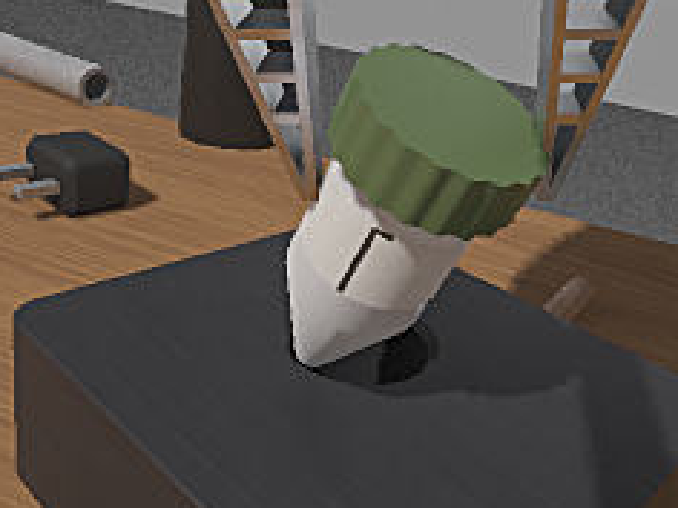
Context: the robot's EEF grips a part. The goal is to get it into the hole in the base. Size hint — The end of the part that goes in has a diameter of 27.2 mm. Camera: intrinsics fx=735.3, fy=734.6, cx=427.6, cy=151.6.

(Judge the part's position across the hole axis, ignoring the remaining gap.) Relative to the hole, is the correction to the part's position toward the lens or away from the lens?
Away from the lens
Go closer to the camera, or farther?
Farther.
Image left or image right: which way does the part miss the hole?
Image left
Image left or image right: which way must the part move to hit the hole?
Image right
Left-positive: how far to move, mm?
-10.0 mm
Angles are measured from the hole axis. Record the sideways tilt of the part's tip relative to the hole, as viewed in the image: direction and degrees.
Left, 16.9°
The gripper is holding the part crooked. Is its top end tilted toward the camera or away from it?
toward
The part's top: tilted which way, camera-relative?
Toward the camera.
